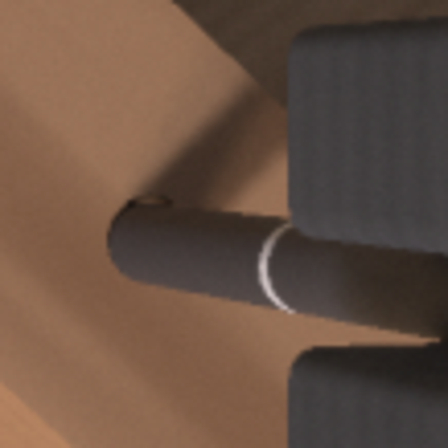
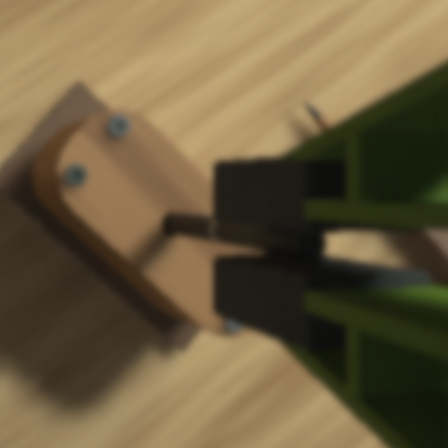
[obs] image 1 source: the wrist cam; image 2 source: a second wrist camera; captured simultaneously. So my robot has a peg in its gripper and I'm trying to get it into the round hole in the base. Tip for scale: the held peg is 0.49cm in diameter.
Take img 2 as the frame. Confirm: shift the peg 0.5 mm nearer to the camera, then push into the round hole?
Yes. It's already straight, so go ahead.
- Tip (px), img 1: (146, 243)
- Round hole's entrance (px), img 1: (149, 239)
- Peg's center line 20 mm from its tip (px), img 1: (269, 261)
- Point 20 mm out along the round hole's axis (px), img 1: (272, 256)
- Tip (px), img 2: (176, 223)
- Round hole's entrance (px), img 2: (172, 224)
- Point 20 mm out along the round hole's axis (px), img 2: (208, 229)
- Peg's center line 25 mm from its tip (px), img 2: (223, 230)
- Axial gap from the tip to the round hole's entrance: 1.1 mm
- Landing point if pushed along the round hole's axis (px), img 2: (175, 223)
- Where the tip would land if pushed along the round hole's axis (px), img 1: (140, 242)

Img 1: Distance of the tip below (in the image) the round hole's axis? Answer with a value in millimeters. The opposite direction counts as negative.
0.3

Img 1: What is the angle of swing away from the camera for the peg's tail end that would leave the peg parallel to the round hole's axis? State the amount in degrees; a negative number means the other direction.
0.0
